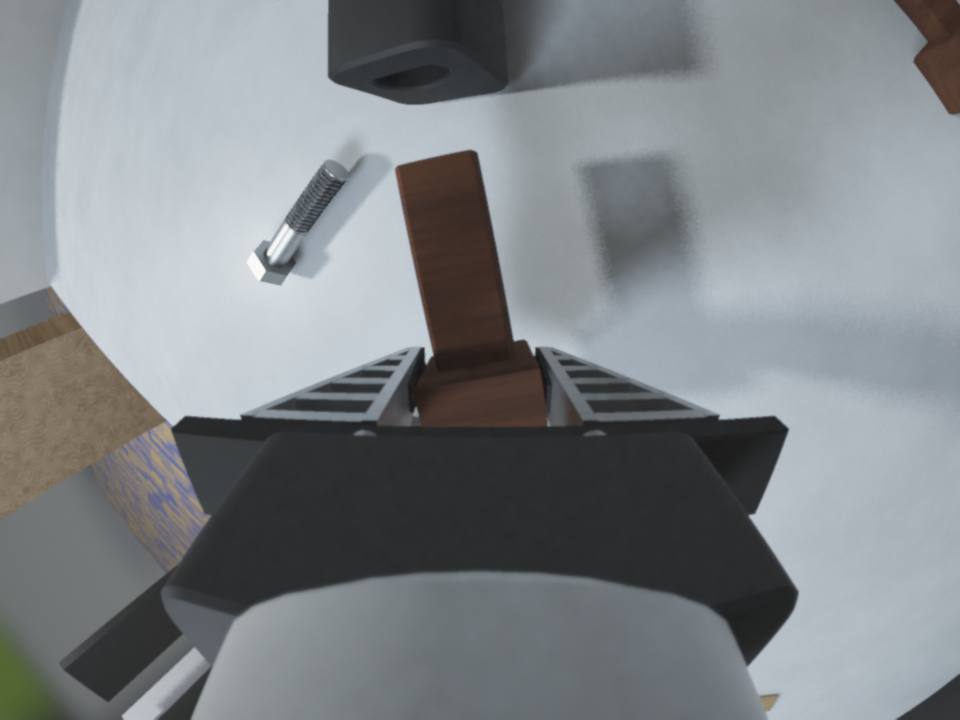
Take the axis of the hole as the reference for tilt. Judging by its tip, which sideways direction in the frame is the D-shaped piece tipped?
Left

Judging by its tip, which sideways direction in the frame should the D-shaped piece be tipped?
Right

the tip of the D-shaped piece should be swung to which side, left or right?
right

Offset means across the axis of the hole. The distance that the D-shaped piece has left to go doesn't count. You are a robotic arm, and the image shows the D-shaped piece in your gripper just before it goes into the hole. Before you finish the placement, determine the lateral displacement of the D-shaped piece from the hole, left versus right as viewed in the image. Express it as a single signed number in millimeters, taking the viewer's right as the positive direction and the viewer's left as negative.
+5 mm

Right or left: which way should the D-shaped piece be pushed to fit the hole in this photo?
It should be pushed to the left.

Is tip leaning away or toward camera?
away

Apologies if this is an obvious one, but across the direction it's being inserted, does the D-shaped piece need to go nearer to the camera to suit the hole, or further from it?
further

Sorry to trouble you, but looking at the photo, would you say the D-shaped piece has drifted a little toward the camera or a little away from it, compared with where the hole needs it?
toward

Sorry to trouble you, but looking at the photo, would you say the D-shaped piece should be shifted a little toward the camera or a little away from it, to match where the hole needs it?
away
